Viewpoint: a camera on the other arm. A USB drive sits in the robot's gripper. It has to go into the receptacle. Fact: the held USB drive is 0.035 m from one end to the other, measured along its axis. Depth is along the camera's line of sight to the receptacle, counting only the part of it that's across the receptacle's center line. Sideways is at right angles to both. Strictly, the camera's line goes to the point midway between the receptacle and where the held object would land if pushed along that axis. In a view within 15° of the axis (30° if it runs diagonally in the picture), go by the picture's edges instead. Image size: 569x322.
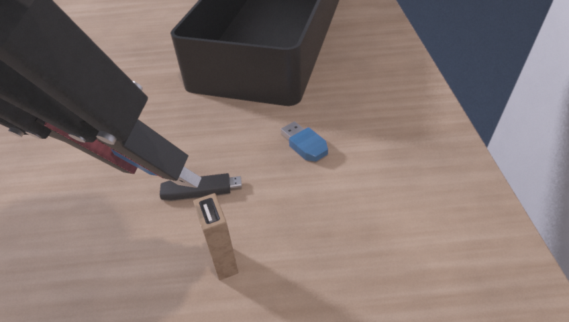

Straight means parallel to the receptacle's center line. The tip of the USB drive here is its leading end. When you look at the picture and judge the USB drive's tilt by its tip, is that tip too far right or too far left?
The tip is too far right.
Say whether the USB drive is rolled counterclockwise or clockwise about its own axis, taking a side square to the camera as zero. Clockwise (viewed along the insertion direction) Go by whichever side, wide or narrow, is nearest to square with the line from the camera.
counterclockwise
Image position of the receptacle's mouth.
[209, 210]
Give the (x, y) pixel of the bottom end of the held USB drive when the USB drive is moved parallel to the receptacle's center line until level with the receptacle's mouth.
[200, 214]
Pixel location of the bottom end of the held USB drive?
[189, 181]
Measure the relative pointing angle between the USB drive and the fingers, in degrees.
0°
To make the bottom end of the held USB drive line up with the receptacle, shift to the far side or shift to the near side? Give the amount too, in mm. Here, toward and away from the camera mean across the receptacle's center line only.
far side, 0.4 mm
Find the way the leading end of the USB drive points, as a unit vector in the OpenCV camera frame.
[0.52, 0.45, 0.72]
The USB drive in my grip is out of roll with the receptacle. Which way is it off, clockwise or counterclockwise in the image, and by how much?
Counterclockwise, by 41°.
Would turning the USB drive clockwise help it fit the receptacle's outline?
Yes.
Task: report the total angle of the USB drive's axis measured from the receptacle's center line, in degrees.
31°
